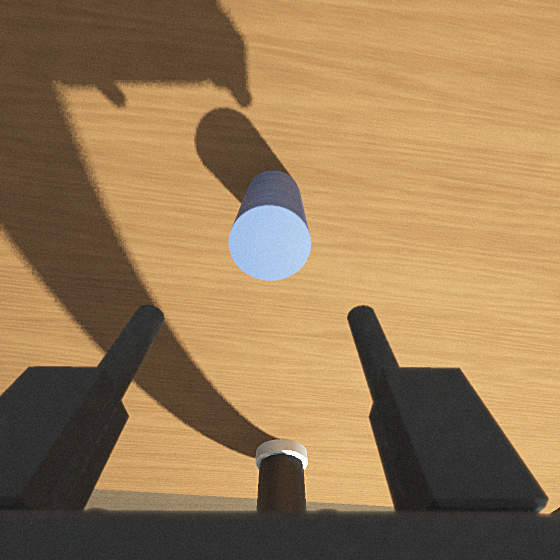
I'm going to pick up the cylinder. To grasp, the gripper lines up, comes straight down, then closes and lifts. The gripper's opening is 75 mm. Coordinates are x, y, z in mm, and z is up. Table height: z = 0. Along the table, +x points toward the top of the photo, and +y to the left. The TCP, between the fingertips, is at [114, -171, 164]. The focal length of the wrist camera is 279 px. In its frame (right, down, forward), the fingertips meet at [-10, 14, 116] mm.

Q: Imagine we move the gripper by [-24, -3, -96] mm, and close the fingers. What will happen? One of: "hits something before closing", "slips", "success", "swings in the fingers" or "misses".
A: slips
